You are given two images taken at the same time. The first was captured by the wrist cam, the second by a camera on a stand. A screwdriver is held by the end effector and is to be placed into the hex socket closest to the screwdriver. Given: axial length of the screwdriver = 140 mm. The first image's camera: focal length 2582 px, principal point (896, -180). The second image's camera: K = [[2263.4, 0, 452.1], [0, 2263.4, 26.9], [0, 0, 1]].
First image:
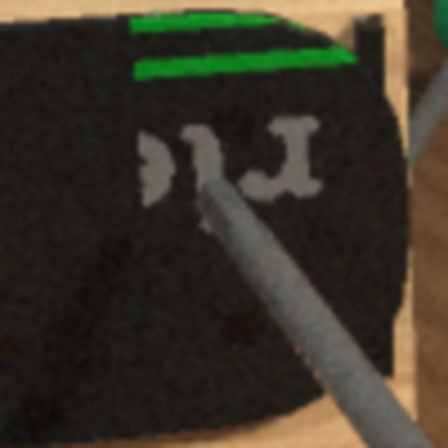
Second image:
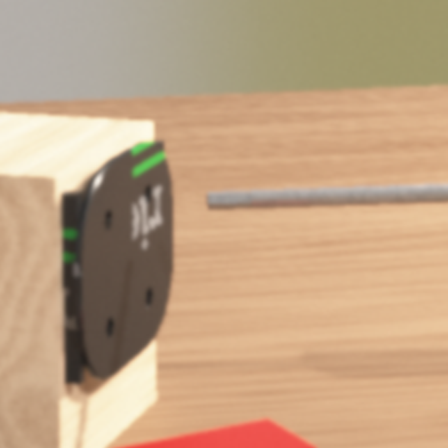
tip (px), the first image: (214, 196)
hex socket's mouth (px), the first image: (232, 125)
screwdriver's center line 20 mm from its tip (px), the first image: (279, 284)
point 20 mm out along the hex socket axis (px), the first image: (235, 217)
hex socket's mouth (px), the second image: (148, 194)
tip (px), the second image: (207, 201)
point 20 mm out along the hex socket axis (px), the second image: (231, 199)
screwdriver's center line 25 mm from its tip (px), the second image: (317, 197)
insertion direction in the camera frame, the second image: [-0.98, -0.05, 0.21]
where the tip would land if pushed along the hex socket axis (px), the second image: (145, 197)
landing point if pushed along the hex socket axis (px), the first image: (213, 128)
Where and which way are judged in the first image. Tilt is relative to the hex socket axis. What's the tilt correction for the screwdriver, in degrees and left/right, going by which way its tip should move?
16° right
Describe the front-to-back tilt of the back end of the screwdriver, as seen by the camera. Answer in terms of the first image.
Leaning toward the camera
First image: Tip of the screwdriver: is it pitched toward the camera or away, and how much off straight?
Away, 2°
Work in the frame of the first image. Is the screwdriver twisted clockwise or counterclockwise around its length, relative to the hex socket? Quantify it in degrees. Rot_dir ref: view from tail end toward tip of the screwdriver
Unclear from this view: probably between 4° clockwise and 24° counterclockwise. A closer look or another angle would help.
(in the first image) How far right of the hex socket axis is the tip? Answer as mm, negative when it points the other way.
-2
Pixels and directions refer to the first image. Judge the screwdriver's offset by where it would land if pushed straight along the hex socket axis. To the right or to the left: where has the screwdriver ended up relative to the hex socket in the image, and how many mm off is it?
To the left, 2 mm
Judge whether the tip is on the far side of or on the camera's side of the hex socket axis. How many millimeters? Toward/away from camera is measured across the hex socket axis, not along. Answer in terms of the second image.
2 mm to the camera's side
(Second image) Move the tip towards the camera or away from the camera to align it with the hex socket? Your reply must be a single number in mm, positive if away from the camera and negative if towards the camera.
2
